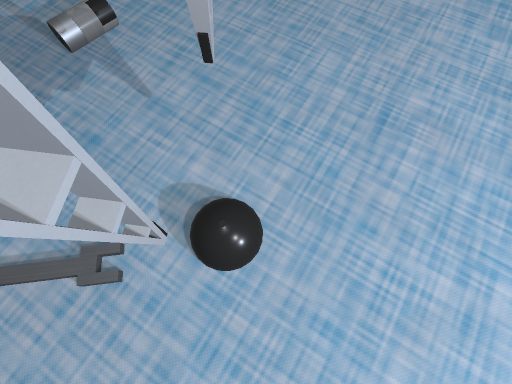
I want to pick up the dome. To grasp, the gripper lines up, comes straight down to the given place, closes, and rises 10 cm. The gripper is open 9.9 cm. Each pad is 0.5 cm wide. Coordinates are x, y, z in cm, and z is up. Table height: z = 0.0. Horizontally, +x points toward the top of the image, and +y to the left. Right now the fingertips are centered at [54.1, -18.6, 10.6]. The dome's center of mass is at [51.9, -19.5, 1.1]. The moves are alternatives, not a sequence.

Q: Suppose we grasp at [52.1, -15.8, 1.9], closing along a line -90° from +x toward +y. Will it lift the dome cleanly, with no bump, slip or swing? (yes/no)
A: no

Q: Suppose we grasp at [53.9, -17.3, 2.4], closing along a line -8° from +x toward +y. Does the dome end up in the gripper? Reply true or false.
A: false
